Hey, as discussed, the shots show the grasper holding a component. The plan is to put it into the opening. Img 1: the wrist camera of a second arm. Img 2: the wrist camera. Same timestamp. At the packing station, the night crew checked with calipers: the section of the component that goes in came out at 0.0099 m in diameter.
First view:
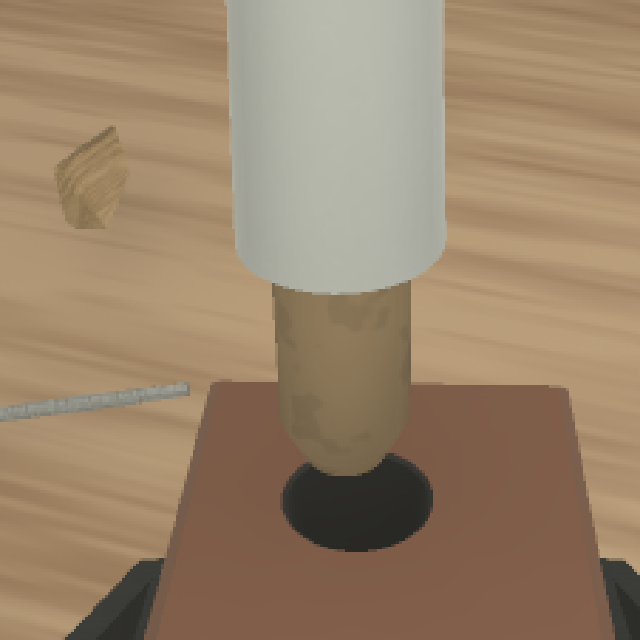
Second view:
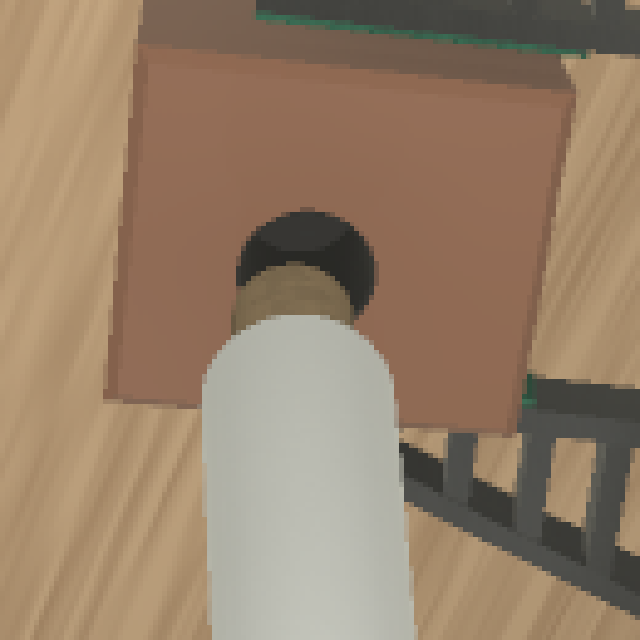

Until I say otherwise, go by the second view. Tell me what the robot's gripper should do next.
Shift the component 1.5 mm right and 0.7 mm towards the camera. Then slide it straight in.
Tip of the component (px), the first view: [345, 449]
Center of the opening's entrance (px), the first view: [357, 497]
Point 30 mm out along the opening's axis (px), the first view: [351, 149]
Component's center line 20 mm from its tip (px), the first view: [340, 224]
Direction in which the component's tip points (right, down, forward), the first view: [0.00, 0.86, 0.51]
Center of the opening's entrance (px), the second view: [306, 275]
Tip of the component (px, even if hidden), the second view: [291, 301]
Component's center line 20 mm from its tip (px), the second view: [298, 409]
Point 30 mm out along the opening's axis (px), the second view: [320, 439]
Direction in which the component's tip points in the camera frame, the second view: [-0.06, -0.40, 0.92]
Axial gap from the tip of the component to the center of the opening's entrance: 3.7 mm
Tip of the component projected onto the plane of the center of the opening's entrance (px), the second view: [289, 284]
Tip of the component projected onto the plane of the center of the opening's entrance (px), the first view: [346, 485]
